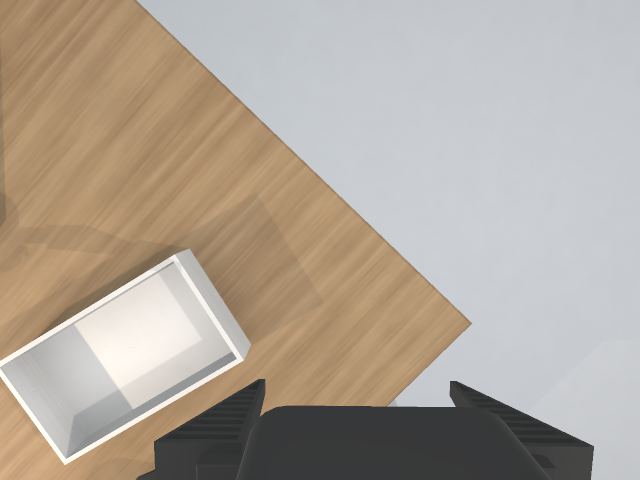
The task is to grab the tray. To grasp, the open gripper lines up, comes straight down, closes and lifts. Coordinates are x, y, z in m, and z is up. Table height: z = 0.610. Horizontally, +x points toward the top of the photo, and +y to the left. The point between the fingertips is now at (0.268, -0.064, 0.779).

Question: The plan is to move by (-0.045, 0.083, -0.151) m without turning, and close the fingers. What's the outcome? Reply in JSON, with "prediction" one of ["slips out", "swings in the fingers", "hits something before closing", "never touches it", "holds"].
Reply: {"prediction": "holds"}

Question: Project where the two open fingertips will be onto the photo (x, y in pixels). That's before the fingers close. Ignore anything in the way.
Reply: (192, 349) and (289, 350)

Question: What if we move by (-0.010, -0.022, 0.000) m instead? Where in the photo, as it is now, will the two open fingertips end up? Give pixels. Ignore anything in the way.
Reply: (315, 408) and (499, 410)

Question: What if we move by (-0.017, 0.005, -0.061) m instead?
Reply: (272, 363) and (407, 364)

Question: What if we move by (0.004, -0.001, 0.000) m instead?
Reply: (267, 378) and (452, 380)
